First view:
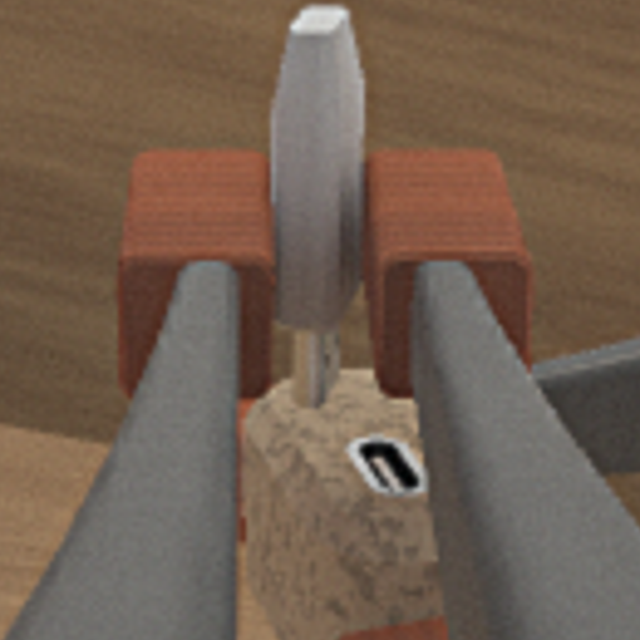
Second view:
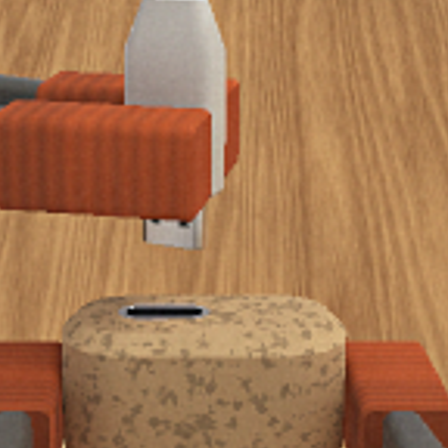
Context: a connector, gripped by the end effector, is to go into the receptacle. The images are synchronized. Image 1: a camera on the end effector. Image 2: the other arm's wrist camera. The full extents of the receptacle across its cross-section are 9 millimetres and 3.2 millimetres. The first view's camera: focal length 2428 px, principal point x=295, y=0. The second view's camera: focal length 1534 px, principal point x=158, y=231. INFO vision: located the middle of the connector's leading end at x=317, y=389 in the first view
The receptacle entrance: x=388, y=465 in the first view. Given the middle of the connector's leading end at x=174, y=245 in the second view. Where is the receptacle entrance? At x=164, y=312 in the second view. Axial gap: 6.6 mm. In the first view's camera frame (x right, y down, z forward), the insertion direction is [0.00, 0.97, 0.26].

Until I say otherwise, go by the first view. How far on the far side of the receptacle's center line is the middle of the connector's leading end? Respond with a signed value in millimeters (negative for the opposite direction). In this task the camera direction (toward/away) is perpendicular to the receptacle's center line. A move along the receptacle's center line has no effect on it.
-0.4
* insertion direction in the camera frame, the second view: [0.00, 0.96, 0.29]
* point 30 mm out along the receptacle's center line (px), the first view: x=393, y=101
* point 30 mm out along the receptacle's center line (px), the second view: x=165, y=61

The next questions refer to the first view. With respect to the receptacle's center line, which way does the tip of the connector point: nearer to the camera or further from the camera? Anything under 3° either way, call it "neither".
neither

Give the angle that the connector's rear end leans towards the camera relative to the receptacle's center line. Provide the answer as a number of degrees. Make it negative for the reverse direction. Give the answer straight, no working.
0
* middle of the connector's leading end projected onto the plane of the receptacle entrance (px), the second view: x=174, y=296

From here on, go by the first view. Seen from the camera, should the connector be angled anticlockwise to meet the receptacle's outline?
Yes

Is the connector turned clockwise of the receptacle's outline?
Yes.
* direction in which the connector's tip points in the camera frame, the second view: [0.00, 0.96, 0.29]
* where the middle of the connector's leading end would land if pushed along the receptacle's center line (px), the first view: x=316, y=466

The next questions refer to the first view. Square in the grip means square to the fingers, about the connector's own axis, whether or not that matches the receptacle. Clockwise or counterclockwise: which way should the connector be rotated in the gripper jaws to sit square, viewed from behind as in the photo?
Counterclockwise

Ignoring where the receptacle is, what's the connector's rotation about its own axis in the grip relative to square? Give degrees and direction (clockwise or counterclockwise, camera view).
14° clockwise

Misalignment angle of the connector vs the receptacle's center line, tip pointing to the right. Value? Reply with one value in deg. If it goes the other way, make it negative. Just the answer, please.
0

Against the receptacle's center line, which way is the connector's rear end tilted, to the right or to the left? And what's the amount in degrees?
0°
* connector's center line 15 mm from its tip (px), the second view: x=174, y=123
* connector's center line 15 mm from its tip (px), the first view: x=318, y=207

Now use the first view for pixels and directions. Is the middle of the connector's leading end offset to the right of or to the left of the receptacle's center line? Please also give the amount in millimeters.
5.7 mm left

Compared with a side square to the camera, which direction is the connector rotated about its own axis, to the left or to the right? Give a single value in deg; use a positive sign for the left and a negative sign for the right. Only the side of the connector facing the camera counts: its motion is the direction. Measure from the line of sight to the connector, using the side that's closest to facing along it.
12

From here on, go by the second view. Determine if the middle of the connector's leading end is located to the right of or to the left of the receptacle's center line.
right

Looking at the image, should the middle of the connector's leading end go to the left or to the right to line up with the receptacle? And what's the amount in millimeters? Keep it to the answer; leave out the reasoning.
1.1 mm left
